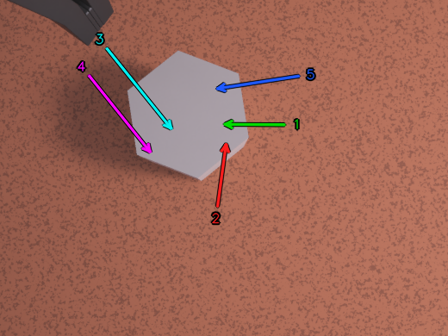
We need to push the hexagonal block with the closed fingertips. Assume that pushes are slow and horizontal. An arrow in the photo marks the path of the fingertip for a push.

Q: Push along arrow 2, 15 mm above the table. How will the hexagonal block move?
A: It slides, and turns counterclockwise by about 25° (seen from above).
